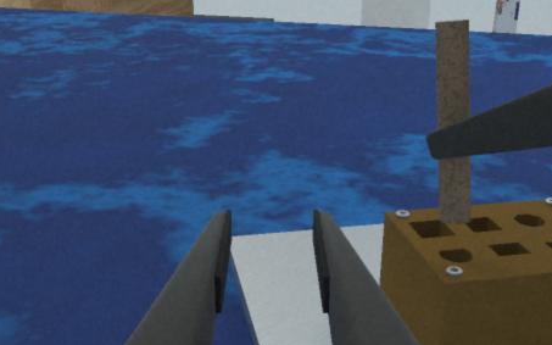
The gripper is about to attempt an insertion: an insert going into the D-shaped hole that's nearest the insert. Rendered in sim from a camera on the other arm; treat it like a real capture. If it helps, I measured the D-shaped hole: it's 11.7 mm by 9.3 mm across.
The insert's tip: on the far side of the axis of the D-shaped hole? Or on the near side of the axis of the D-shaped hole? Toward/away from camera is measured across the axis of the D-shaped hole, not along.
Far side

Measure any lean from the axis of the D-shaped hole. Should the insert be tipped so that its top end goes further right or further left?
right

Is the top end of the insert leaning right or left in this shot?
Left.

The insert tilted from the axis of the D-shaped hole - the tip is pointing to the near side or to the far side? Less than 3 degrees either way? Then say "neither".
Near side

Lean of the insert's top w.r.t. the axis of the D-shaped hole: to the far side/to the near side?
Far side

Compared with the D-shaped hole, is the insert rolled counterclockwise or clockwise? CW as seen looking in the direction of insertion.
Clockwise

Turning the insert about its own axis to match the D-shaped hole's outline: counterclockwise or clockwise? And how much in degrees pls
21 degrees counterclockwise
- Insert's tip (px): [455, 219]
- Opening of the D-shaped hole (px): [455, 254]
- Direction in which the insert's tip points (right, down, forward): [0.08, 0.97, 0.24]
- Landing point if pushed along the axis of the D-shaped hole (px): [451, 249]
